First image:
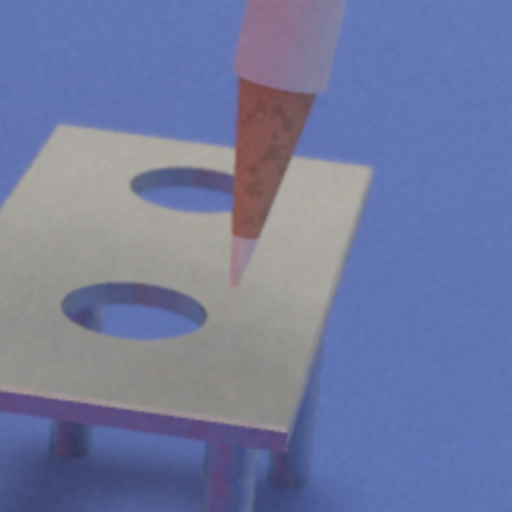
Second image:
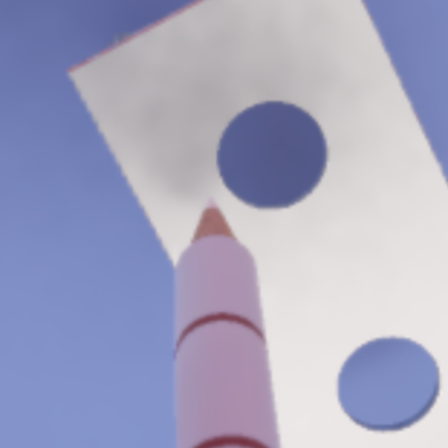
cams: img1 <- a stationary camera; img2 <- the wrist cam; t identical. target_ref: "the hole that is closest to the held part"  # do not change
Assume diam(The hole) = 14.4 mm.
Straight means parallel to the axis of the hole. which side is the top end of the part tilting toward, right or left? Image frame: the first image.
right
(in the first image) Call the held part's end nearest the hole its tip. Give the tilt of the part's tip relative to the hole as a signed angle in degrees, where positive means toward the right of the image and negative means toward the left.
-7°
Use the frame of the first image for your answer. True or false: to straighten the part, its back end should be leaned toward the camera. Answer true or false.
true
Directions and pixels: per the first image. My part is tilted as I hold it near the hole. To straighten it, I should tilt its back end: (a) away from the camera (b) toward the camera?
b
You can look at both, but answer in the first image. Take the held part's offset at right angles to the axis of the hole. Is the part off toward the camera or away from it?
toward
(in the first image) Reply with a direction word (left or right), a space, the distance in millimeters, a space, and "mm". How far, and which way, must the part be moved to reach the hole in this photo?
left 9.5 mm
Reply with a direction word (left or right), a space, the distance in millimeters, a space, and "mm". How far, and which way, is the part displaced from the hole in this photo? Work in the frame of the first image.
right 9.5 mm
